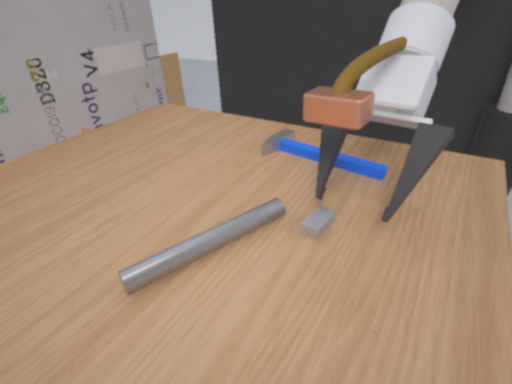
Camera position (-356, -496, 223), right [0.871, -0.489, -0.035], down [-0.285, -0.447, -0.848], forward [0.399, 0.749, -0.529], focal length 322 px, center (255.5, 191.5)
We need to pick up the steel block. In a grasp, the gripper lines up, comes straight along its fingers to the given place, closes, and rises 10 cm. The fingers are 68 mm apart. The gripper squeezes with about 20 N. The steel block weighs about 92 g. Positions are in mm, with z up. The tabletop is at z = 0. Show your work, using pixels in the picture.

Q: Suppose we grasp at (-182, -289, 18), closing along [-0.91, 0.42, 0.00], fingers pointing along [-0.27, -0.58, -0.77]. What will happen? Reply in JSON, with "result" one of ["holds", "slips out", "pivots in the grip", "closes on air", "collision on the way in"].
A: Open fingertips: (278, 225) and (343, 220)
Their height above the table: 18 mm
Way in: clear.
Between the pads: nothing. They close 2 mm short of it.
Answer: {"result": "closes on air"}
